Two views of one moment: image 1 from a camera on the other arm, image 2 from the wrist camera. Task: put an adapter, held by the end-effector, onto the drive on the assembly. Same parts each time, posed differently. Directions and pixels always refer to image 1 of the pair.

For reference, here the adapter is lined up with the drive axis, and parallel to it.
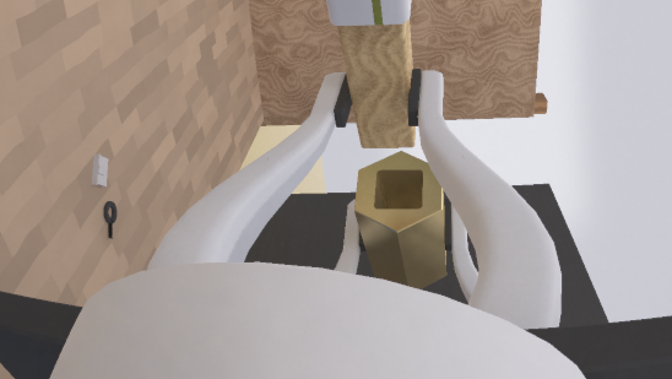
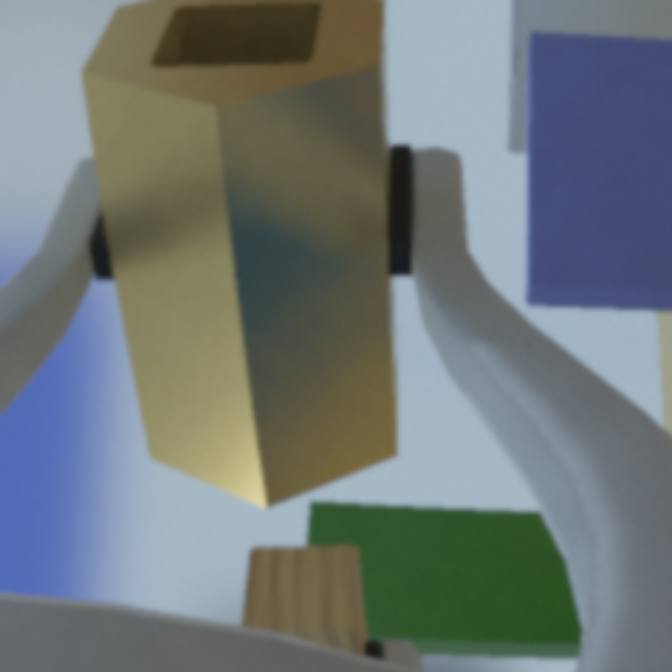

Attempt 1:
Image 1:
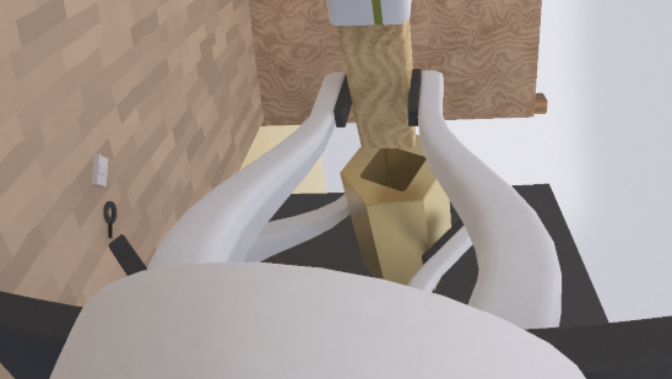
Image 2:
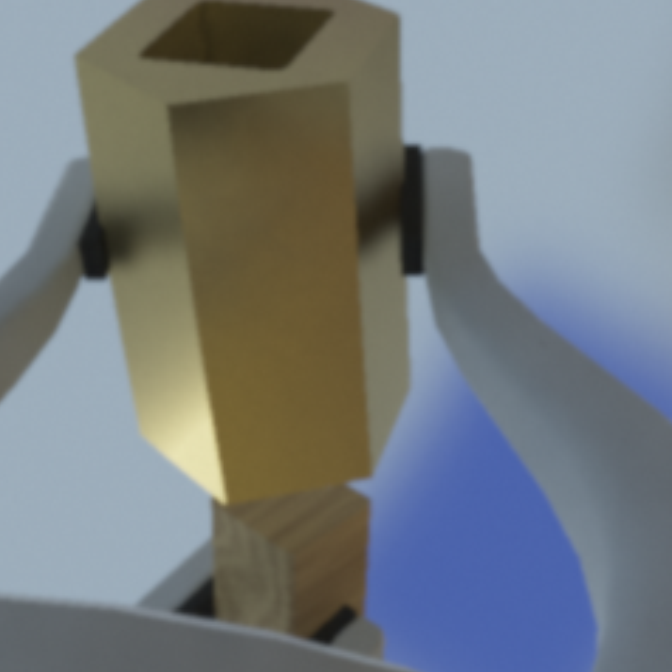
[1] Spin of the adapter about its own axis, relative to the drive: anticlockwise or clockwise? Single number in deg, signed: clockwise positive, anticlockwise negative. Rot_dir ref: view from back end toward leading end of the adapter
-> -25
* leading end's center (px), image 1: (393, 167)
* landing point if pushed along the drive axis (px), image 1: (388, 135)
